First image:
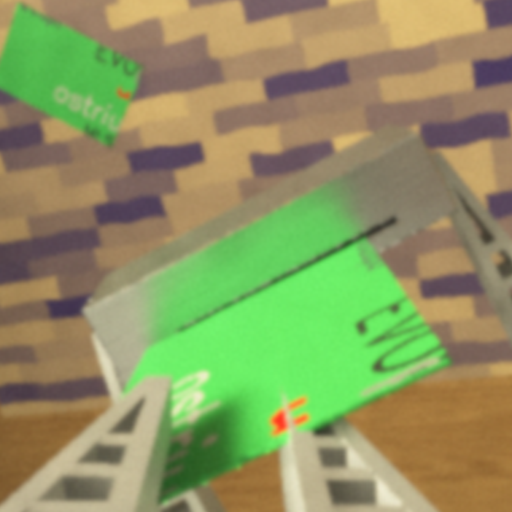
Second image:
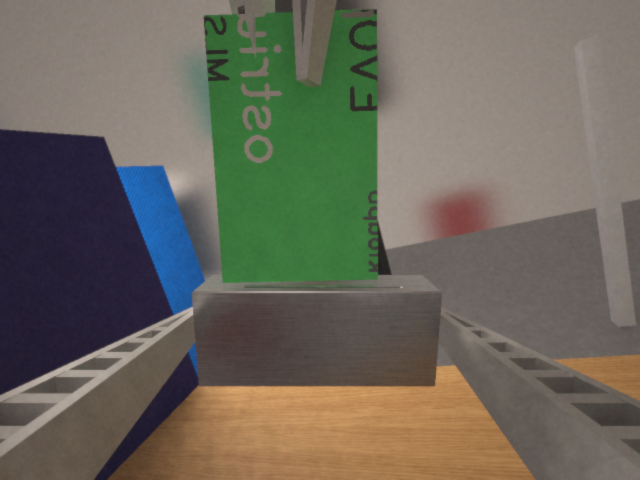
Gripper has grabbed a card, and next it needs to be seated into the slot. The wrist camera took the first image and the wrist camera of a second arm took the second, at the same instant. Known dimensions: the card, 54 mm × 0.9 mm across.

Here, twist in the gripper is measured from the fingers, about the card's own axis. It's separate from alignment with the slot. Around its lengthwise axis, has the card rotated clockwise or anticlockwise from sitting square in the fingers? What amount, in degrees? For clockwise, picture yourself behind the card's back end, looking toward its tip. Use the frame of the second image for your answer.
Anticlockwise, 29 deg
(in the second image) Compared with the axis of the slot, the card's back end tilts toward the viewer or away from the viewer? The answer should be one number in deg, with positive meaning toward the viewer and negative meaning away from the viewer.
-3
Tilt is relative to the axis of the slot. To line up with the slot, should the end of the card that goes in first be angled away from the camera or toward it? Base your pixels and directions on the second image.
away
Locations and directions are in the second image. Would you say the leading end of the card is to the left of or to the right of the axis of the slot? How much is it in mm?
Left, 7.9 mm
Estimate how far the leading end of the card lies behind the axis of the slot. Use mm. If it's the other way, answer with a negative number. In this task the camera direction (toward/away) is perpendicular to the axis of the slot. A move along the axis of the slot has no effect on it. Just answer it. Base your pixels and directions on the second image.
+0.3
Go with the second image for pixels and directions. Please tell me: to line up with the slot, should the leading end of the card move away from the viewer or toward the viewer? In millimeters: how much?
Toward, 0.3 mm
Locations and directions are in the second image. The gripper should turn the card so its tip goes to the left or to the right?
So the tip goes to the left.
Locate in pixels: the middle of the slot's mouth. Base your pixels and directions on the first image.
(287, 277)
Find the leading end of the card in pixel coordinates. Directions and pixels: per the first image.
(256, 295)
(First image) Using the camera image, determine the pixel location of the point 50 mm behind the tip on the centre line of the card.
(248, 366)
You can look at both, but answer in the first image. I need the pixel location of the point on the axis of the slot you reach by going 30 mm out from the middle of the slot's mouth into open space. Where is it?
(297, 314)
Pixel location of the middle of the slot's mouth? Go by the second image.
(322, 286)
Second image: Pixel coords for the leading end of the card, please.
(300, 281)
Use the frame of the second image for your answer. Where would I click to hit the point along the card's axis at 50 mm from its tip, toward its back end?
(294, 132)
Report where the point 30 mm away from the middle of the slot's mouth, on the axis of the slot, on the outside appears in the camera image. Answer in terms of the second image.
(322, 200)
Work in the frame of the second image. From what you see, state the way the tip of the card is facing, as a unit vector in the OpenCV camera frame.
[0.03, 0.99, 0.13]
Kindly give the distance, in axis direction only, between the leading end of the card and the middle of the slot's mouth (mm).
2.1 mm
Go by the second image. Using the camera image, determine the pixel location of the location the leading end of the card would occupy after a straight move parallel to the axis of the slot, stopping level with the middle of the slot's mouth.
(300, 286)
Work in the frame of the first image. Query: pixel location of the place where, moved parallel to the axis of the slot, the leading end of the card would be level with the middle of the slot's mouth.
(255, 293)
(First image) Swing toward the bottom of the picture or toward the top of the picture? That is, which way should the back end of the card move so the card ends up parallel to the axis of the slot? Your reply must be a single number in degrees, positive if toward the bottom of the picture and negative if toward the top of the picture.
+2
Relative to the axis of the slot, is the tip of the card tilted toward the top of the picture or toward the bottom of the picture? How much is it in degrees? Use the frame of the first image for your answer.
Down, 2 deg
